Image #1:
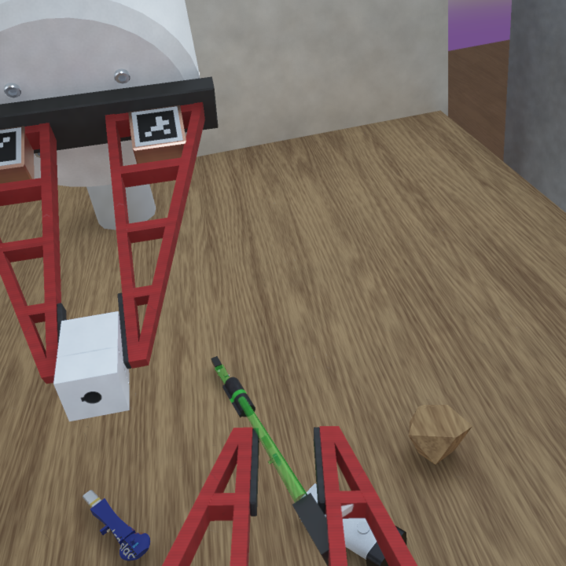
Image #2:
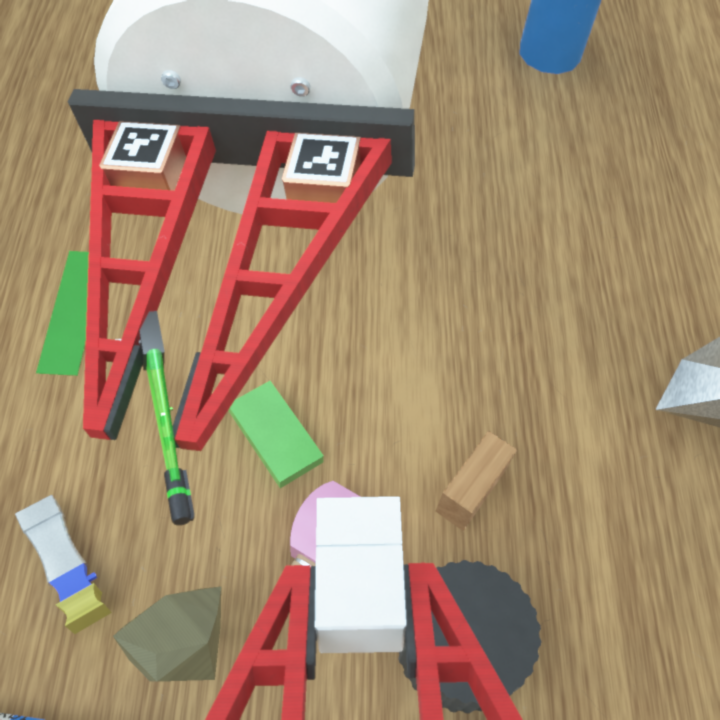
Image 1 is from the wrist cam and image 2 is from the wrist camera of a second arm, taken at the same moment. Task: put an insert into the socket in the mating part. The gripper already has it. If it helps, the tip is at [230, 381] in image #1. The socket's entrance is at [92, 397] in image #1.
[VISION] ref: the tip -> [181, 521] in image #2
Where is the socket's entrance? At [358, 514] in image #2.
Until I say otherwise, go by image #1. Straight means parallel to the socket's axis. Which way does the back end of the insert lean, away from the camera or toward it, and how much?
Toward the camera, 2 degrees.
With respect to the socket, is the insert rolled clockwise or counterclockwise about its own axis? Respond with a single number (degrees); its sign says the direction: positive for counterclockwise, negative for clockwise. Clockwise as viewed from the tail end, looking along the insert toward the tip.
13
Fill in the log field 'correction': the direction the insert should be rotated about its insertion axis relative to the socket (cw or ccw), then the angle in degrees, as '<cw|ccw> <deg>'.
cw 13
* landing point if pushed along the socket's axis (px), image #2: [181, 524]
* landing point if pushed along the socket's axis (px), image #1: [230, 380]
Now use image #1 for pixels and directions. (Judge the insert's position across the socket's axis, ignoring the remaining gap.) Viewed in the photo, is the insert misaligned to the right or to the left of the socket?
Right
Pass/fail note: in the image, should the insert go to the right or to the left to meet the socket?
To the left
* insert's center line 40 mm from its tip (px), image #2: [154, 362]
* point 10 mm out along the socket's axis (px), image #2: [357, 467]
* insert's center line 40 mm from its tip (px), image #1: [303, 503]
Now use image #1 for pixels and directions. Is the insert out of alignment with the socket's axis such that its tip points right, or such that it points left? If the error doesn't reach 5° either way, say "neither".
left
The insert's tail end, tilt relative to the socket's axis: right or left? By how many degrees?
right, 15°
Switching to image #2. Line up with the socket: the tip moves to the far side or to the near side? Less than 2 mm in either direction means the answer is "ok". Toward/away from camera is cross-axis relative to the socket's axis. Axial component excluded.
near side
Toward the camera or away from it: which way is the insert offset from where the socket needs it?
Away
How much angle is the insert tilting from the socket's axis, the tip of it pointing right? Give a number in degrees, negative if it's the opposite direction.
15
